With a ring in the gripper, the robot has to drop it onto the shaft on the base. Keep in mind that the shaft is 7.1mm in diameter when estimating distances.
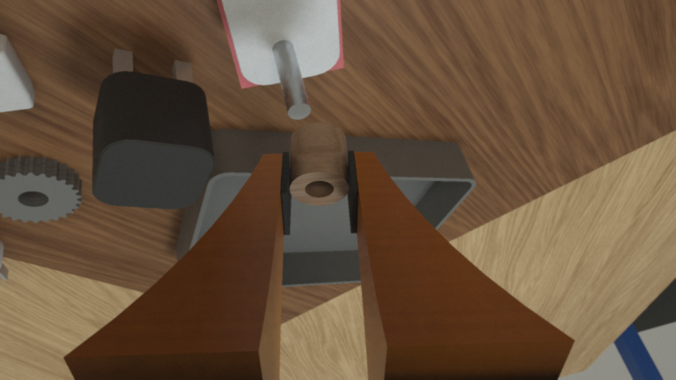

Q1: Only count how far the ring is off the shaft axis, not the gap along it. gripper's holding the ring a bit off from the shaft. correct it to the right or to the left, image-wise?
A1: to the left
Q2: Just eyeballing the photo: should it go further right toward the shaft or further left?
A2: It should go further left.
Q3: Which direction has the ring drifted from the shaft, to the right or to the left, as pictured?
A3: It has drifted to the right.
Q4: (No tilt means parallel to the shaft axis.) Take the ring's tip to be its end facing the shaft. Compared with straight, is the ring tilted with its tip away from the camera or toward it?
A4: It's tilted with its tip away from the camera.
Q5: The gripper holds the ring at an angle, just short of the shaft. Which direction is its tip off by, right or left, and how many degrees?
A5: Right, 10.7 degrees
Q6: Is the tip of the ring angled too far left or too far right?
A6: Too far right
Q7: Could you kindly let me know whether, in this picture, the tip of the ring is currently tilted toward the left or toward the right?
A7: The tip is tilted toward the right.
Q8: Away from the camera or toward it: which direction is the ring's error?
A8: Toward the camera.
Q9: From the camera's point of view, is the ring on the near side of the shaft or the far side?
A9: The near side.
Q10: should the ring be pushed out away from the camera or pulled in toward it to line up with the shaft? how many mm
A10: pushed out away from the camera, 0.8 mm
